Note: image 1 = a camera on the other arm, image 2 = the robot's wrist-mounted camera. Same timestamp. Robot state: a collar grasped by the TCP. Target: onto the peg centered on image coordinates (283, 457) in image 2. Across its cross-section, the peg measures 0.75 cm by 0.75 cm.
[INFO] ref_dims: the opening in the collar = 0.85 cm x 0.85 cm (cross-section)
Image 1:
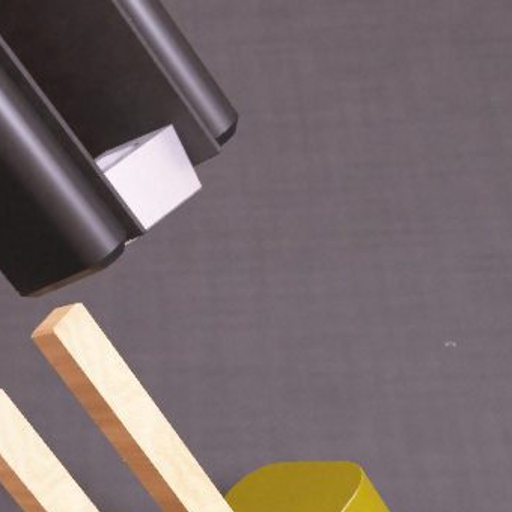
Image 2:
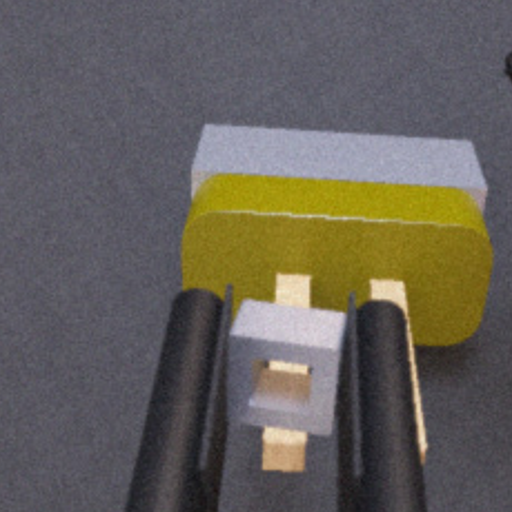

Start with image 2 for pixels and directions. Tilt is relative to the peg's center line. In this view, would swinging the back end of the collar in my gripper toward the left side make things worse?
Yes
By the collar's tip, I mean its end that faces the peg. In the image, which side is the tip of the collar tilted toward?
Right
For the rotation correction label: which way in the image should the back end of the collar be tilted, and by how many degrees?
Right, 8°
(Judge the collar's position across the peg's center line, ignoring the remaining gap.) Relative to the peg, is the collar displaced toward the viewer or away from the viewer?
Toward the viewer
